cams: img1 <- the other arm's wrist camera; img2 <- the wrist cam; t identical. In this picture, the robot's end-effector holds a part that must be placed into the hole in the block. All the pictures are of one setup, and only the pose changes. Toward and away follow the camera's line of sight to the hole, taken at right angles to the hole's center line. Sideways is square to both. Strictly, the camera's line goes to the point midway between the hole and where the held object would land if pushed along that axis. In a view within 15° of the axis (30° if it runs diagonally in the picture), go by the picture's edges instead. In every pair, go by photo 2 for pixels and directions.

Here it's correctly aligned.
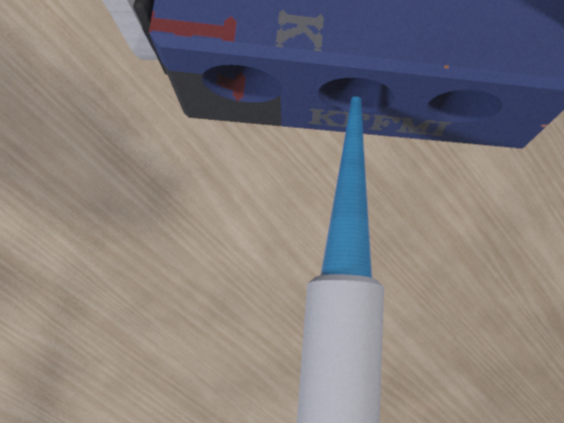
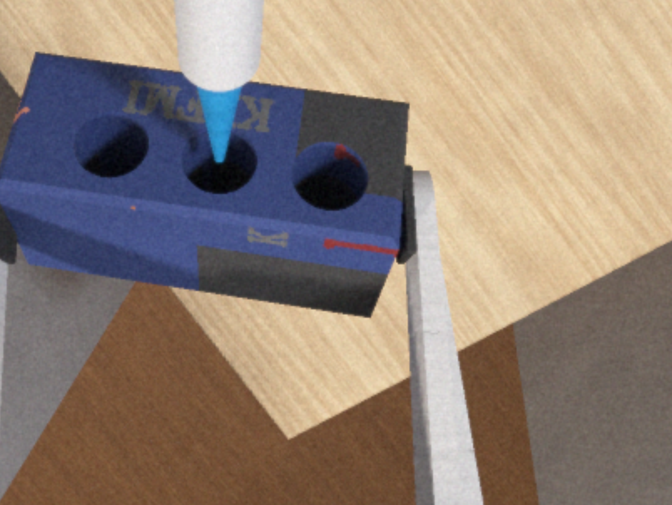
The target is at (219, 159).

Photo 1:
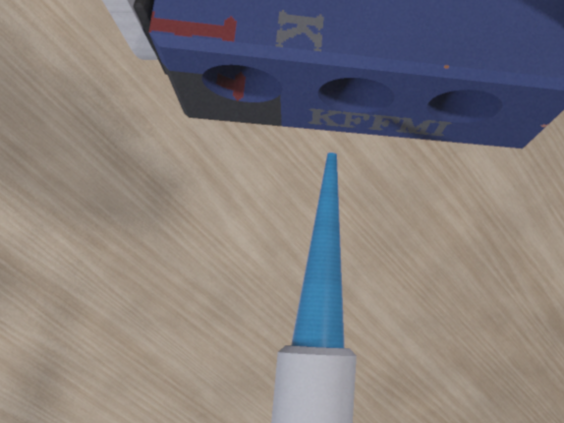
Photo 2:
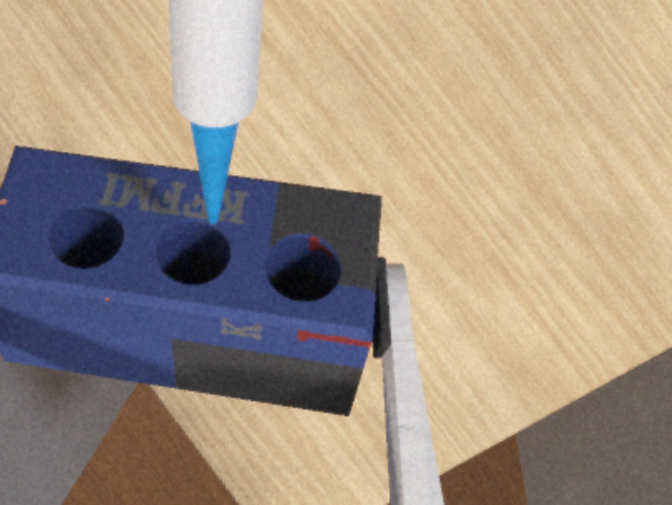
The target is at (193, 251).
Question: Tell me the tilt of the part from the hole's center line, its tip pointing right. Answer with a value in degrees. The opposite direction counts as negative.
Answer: -1
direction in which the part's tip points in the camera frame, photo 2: [-0.01, 0.65, 0.76]

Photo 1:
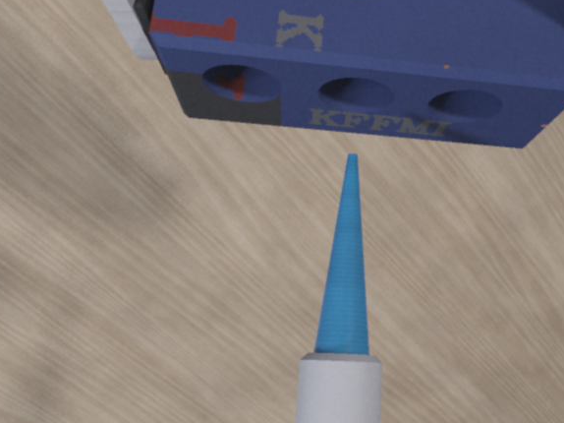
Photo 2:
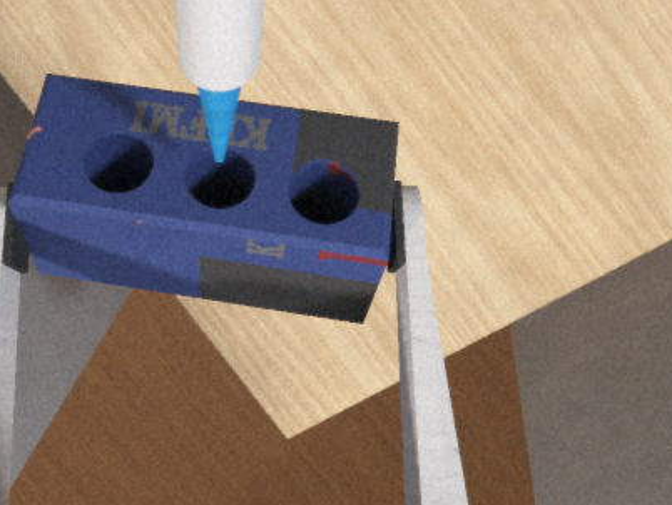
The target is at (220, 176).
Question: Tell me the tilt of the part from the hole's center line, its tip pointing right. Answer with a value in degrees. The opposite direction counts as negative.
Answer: 0
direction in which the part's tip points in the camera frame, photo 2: [0.01, 0.52, 0.86]

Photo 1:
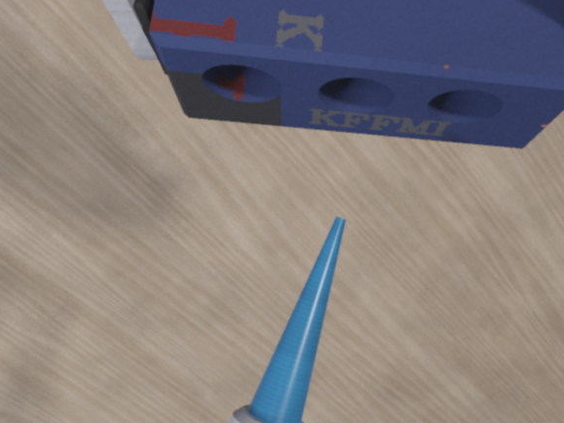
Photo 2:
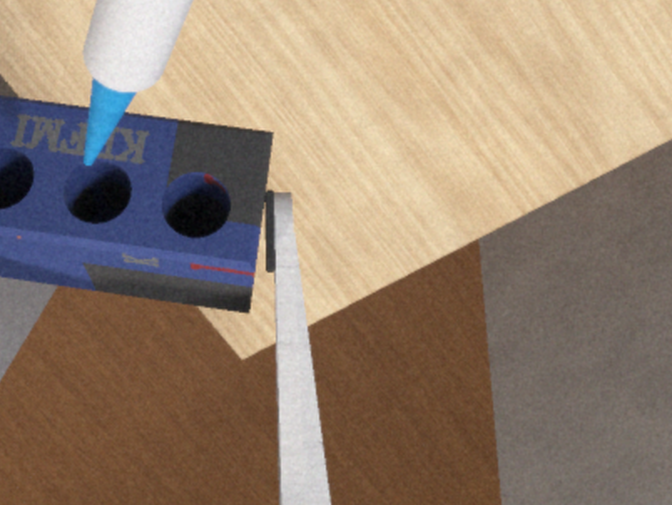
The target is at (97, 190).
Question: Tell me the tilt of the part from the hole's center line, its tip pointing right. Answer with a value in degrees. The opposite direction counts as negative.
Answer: -18
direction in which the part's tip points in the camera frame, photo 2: [-0.27, 0.52, 0.81]

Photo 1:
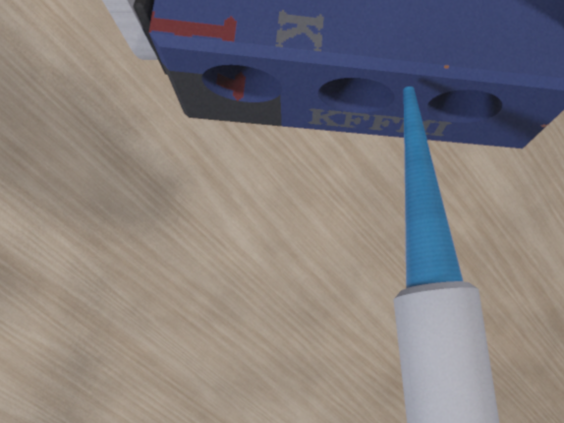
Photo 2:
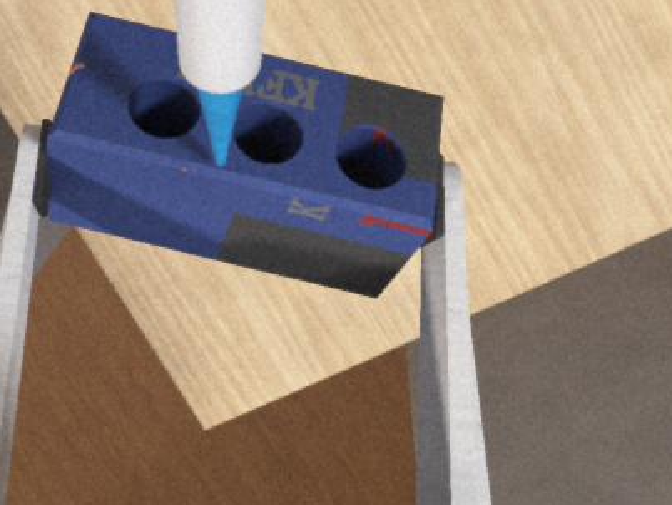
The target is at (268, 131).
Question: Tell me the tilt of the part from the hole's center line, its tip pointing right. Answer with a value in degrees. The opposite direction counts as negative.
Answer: +8
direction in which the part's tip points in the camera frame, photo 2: [0.01, 0.52, 0.85]

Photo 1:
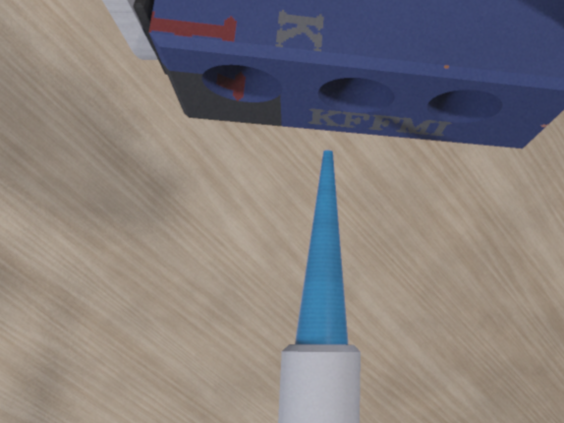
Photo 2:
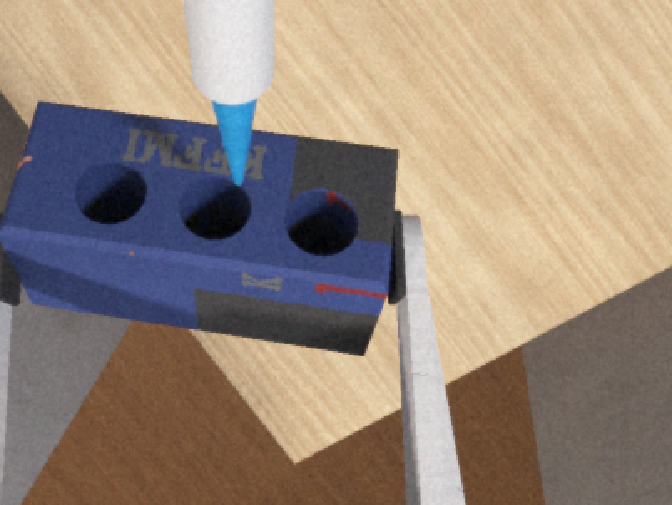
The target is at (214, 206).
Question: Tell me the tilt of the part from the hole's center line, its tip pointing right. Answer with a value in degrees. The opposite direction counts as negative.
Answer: +2
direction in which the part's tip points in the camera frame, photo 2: [0.05, 0.56, 0.82]
